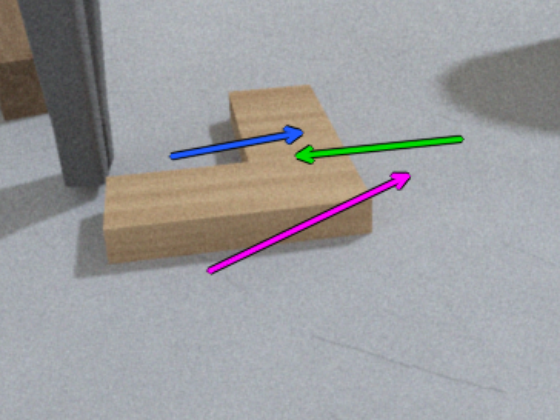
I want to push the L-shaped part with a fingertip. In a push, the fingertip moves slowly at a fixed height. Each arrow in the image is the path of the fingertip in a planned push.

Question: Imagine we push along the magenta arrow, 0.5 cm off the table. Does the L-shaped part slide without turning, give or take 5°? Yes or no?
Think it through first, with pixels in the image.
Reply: The push goes from (210, 270) to (407, 176).
In the image, it goes mostly right.
The center of mass is at (259, 169).
The push's line passes below the center of mass.
Pushing right, below the center of mass, turns it counterclockwise.
Answer: No
